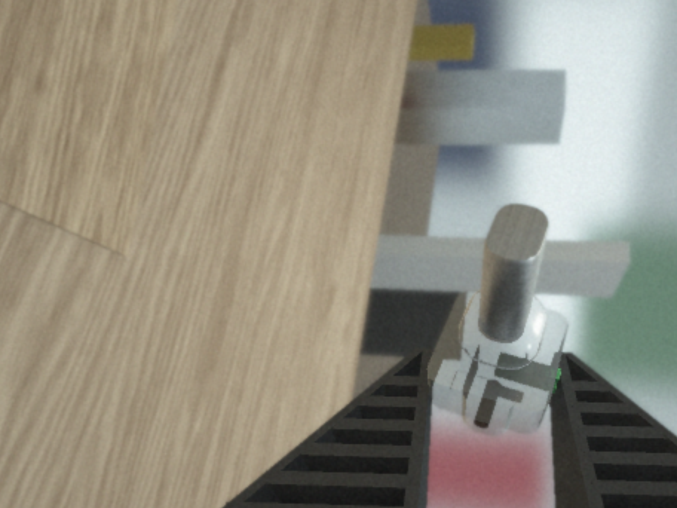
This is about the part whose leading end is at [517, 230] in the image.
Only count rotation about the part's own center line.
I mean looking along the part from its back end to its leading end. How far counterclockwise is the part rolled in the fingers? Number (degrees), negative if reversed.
17

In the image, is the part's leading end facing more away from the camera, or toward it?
toward
